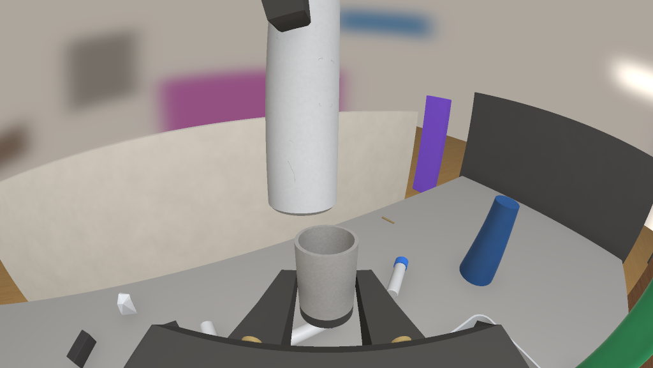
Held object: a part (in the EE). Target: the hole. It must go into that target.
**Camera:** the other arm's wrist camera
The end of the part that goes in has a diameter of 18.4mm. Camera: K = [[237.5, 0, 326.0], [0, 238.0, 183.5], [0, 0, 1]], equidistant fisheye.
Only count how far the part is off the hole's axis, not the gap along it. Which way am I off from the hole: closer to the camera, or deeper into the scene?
Closer to the camera.
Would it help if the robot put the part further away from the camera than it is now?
Yes
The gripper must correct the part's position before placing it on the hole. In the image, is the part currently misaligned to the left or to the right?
To the left
